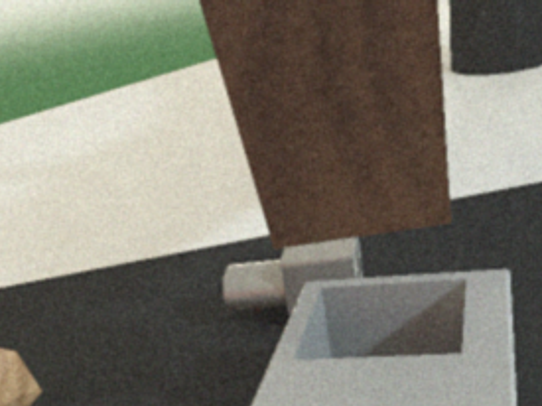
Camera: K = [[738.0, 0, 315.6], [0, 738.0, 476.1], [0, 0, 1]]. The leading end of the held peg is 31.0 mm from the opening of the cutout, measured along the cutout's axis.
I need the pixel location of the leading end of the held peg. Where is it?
(360, 183)
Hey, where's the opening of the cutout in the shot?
(384, 317)
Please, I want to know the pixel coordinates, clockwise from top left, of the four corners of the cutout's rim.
(321, 287), (466, 278), (462, 353), (292, 360)
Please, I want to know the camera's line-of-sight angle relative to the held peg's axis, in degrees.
57
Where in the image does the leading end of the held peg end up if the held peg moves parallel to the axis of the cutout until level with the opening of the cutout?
(375, 323)
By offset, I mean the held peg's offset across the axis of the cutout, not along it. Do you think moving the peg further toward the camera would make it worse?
Yes
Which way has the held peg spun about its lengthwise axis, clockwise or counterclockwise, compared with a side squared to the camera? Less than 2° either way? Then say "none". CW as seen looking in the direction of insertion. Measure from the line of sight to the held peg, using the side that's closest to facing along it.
Clockwise
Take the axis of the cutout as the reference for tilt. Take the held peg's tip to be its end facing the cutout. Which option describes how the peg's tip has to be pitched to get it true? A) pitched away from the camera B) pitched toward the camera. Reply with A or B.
B
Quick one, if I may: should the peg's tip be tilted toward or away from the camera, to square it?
Toward
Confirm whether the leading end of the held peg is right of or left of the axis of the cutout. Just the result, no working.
Left
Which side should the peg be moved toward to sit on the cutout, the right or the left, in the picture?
right
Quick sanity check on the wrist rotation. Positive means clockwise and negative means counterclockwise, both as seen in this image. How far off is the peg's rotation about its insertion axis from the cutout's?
-6°
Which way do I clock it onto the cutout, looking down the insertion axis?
Clockwise
